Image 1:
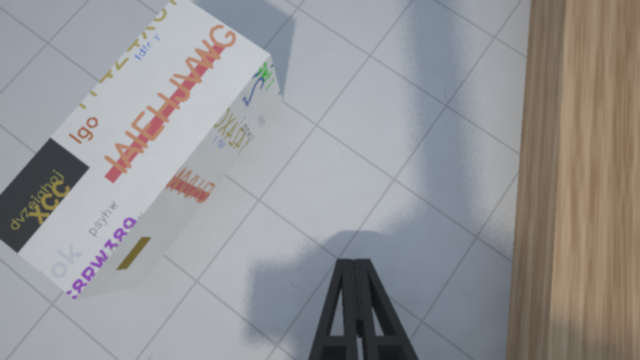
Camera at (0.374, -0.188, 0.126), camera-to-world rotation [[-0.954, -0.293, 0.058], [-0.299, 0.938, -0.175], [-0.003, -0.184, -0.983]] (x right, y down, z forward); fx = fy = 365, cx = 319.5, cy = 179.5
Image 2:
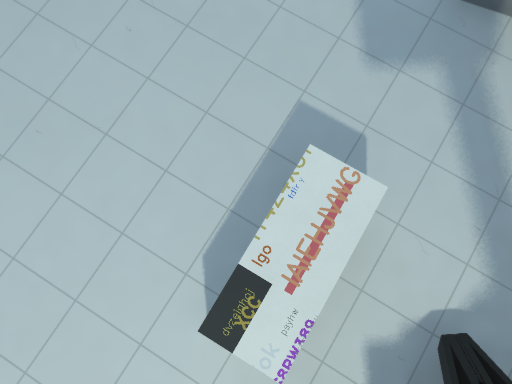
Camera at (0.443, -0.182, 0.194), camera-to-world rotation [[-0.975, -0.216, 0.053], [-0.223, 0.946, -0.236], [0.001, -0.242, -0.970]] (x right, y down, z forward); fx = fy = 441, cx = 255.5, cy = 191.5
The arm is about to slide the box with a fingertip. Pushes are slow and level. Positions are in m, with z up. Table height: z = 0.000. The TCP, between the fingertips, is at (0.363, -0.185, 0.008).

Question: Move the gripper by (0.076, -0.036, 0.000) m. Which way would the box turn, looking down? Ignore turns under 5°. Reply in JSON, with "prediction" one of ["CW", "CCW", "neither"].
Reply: {"prediction": "CCW"}

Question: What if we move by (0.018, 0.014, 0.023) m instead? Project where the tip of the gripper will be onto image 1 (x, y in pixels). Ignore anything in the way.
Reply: (275, 307)
